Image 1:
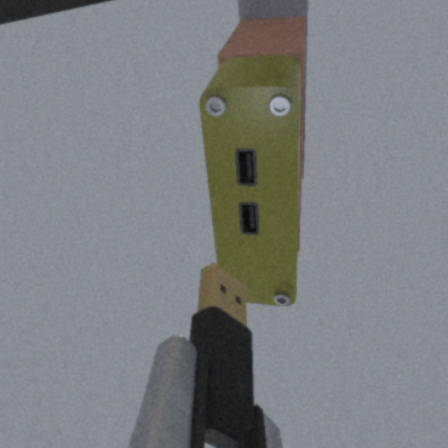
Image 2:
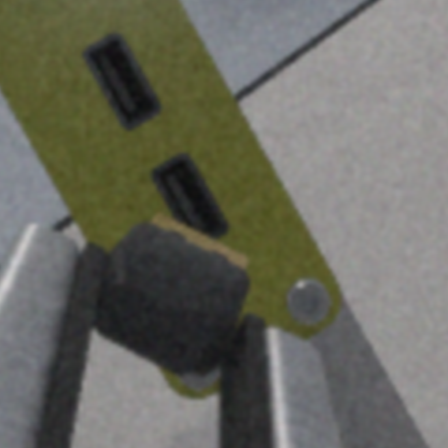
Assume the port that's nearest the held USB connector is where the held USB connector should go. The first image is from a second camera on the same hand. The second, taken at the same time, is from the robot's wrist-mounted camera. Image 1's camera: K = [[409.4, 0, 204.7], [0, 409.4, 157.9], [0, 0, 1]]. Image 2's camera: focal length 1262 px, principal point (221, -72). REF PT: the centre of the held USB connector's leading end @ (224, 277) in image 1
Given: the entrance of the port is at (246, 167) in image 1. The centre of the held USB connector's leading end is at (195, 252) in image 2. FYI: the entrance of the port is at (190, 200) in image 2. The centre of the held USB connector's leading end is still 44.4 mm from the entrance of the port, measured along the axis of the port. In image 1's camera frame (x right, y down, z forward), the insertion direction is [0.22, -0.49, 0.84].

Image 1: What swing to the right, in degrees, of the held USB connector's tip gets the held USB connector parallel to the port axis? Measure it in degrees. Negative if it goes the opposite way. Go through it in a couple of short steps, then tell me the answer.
Tip at (224, 277)
30 mm back along its center line: (219, 414)
If it were straight, that would be at (194, 399)
The difference has a component of 28.1 px to the right
At about 5.55 px/mm, that's 28.1 / 5.55 = 5.1 mm
Its tail end leans asin(5.1 / 30) = 10° that way, so its tip points to the left
So: 10
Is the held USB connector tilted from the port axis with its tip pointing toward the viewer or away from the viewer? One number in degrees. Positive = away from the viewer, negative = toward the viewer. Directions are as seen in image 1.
-6
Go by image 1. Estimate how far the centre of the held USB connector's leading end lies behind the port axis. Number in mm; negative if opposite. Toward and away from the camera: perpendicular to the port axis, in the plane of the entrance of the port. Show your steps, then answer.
Image 1: tip at (224, 277), port at (246, 167)
Image 2: tip at (195, 252), port at (190, 200)
Let g be the gap along the axis, d the offset away from image 1's camera, and s the offset to the right in image 1
s ≈ 1.3 mm
In image 1 it looks 27.1 mm out along the axis: 0.53 g + 0.85 d - 0.01 s = 27.1
In image 2 it looks 5.8 mm out along the axis: 0.23 g - 0.97 d - 0.04 s = 5.8
Solving: g = 44.1 mm, d = 4.4 mm
So: 4.4
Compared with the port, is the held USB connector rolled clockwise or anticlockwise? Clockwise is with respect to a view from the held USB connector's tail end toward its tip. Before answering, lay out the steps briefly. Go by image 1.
Across its tip, its midline runs from (217, 280) to (231, 273)
Matched to the port, that would run from (214, 277) to (233, 277)
So it's rolled about 36° anticlockwise
So: anticlockwise
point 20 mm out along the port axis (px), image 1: (237, 203)
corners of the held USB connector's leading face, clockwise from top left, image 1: (200, 268), (214, 261), (246, 285), (232, 292)
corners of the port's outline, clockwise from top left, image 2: (156, 174), (184, 158), (223, 227), (196, 243)
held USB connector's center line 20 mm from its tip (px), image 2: (172, 292)
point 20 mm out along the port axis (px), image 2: (200, 233)
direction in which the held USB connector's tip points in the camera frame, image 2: [0.10, 0.05, 0.99]
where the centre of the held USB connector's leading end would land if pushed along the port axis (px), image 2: (174, 176)
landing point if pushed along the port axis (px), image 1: (247, 179)
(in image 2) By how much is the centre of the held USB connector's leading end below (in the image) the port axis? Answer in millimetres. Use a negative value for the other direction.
-3.8
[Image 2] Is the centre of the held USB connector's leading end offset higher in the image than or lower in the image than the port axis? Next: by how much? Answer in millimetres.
3.8 mm higher
